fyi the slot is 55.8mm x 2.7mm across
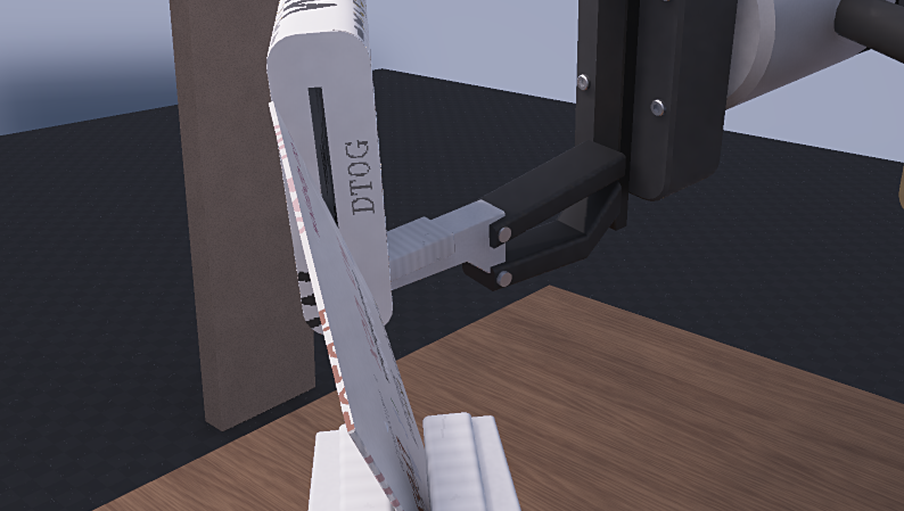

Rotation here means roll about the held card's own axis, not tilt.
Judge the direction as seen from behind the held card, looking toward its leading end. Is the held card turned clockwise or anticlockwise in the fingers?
Anticlockwise

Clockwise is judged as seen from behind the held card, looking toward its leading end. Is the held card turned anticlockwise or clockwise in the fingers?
Anticlockwise

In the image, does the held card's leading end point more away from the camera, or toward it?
Away
